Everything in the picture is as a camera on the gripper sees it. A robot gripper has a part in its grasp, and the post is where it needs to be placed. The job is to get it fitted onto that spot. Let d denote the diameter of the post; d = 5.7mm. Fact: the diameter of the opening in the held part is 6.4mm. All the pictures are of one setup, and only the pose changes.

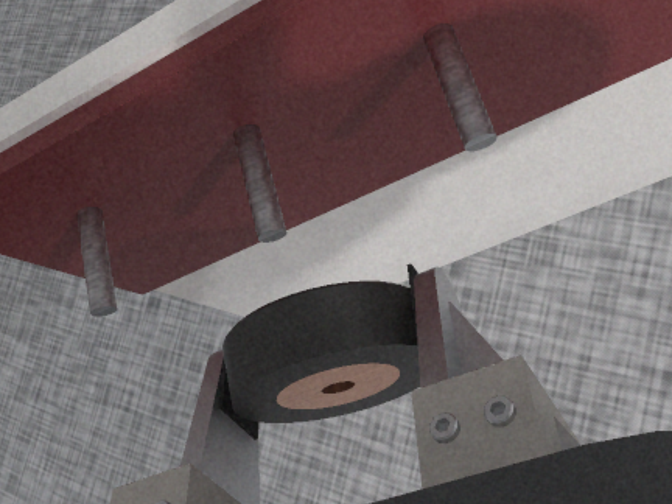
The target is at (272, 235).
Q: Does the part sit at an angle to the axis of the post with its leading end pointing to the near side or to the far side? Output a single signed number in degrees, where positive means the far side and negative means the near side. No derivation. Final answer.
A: 5
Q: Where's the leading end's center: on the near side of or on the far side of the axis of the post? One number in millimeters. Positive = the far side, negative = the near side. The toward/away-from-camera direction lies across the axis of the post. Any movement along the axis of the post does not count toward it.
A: 7
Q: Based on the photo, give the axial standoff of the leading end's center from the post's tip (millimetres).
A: 18

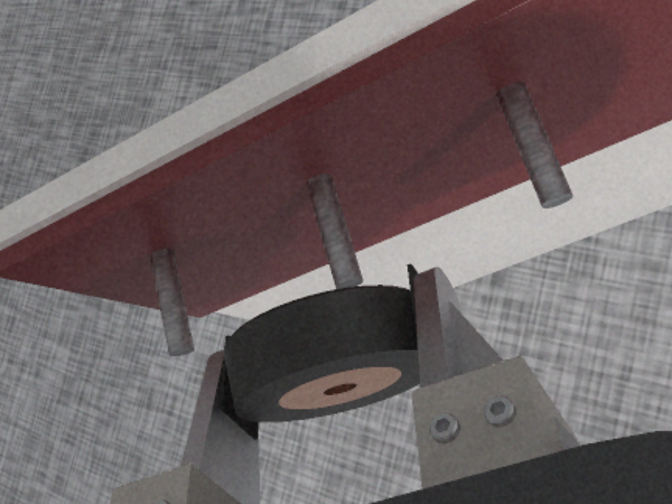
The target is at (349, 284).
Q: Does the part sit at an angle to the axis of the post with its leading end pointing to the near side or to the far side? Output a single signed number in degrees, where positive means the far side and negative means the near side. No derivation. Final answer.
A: 4
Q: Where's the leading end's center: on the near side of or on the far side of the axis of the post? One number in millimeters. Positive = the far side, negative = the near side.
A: -4
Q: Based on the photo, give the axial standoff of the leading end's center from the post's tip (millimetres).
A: 8

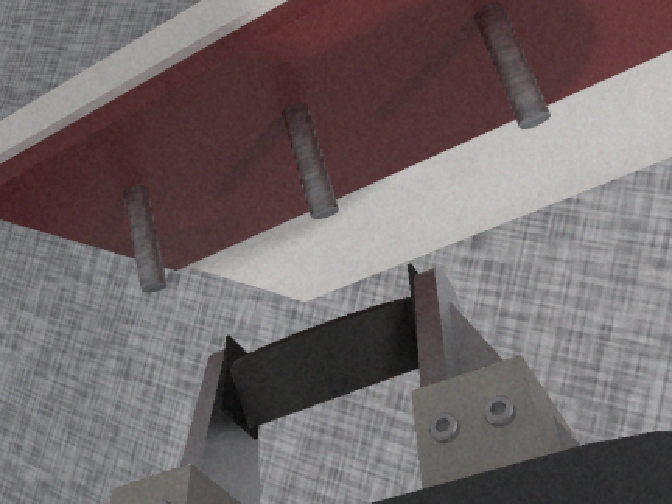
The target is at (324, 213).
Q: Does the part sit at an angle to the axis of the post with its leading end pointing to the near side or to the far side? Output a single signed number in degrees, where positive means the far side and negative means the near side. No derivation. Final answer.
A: -9
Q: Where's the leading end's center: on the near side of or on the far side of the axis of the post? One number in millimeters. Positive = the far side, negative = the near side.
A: 4
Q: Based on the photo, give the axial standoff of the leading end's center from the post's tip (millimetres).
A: 22

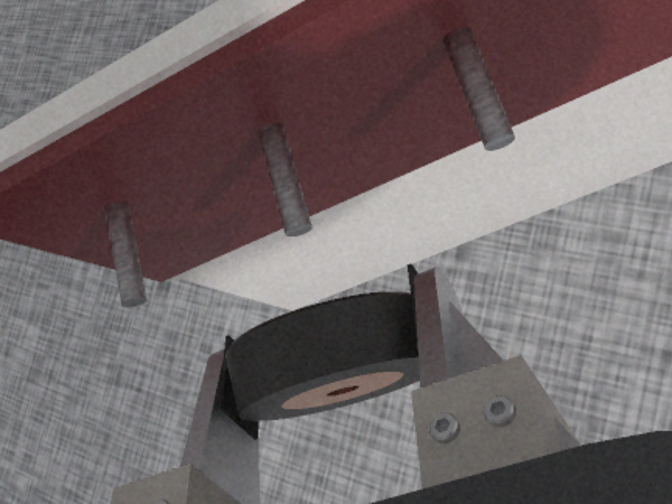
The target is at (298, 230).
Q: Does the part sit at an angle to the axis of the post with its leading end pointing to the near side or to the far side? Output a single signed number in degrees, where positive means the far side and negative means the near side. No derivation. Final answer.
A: 0
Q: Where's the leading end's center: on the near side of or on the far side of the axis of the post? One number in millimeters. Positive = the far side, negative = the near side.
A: 0
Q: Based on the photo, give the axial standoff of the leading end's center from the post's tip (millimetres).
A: 21

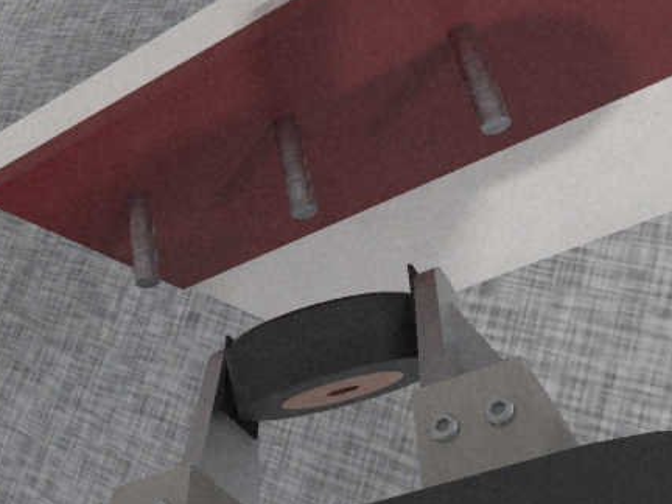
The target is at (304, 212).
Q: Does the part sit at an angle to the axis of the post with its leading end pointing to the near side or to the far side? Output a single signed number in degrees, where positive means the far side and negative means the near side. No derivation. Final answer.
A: -7
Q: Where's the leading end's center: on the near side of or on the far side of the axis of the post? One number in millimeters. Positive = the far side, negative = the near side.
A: -2
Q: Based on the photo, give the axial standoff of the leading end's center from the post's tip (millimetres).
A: 27

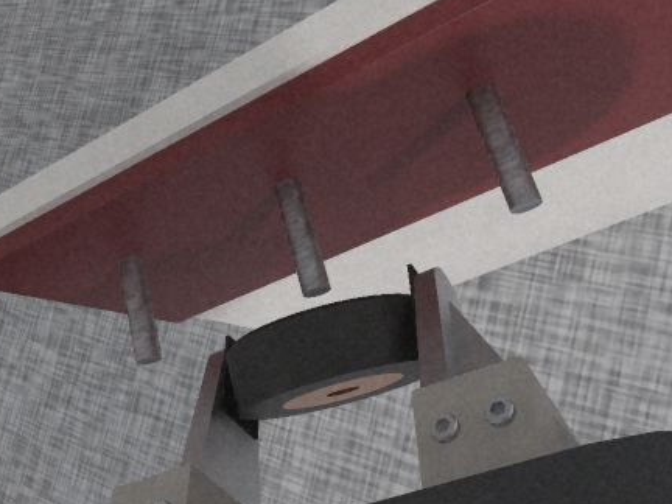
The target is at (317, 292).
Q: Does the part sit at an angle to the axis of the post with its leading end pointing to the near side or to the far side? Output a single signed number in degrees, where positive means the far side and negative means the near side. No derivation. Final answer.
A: -1
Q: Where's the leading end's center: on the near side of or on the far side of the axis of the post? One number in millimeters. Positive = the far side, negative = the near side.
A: 0
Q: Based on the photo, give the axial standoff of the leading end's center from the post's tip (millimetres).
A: 7

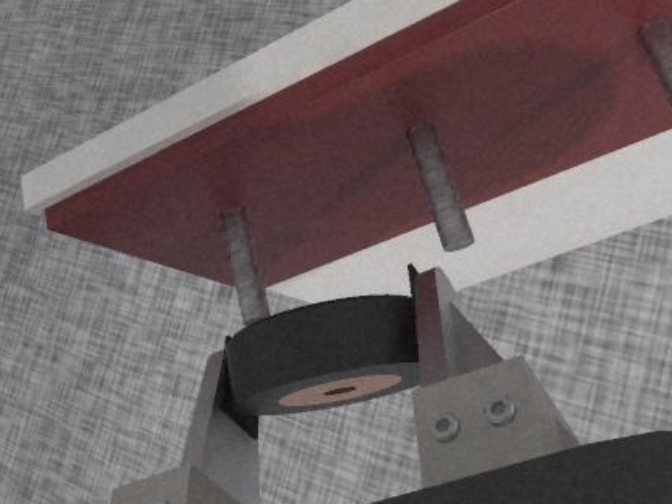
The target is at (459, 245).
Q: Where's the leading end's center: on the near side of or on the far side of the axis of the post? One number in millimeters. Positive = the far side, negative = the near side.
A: 11
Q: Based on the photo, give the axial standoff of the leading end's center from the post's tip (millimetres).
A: 5

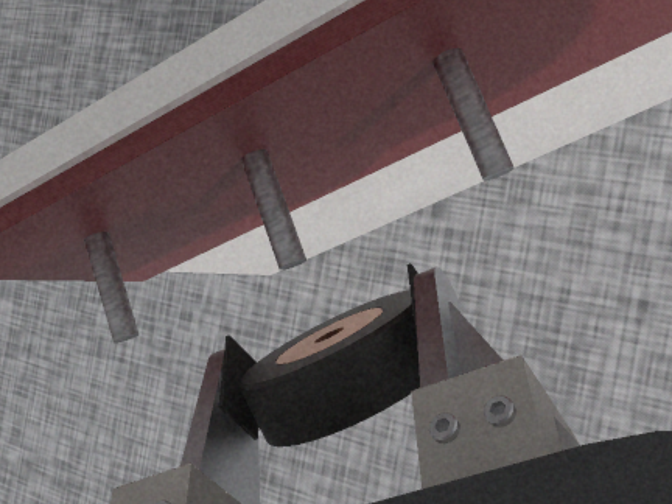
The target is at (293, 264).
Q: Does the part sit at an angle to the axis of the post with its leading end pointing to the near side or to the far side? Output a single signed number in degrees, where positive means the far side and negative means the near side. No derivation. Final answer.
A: -14
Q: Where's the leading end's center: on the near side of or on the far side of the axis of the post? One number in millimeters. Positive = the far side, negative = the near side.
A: 1
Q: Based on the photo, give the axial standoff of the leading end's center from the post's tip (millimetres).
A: 15
